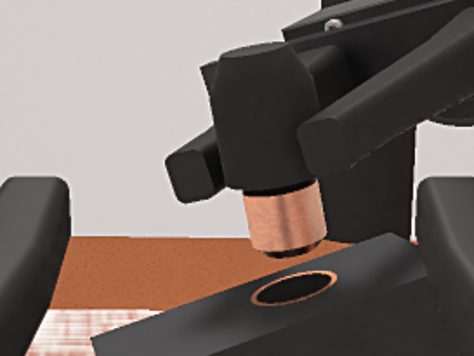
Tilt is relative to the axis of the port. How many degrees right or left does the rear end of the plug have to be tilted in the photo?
4.8° left.

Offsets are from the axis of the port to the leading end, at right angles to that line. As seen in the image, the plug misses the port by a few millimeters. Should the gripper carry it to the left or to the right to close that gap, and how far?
To the left, 1.5 mm
